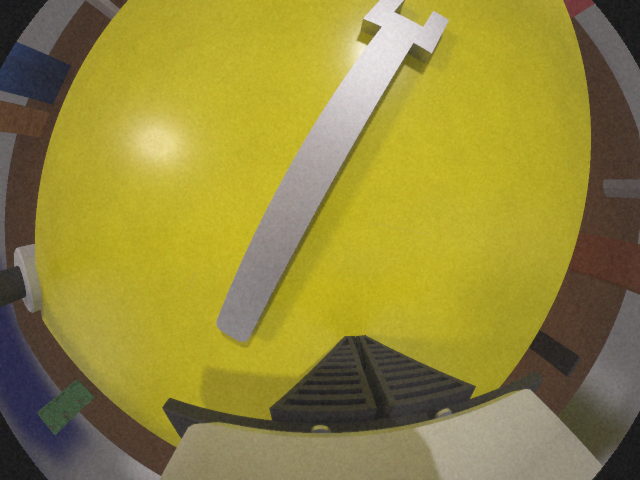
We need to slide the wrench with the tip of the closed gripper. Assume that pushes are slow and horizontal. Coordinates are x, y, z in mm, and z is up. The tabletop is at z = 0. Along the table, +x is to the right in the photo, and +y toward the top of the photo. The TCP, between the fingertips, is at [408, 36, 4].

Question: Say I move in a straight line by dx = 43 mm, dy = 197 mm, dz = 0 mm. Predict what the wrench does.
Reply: It slides, and turns counterclockwise by about 10° (seen from above).

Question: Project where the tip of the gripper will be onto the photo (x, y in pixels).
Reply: [417, 12]

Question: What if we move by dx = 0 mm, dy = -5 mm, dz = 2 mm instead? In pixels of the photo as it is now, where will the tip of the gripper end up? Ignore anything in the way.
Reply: [354, 351]

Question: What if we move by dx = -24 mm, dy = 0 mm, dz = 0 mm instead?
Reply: [307, 342]
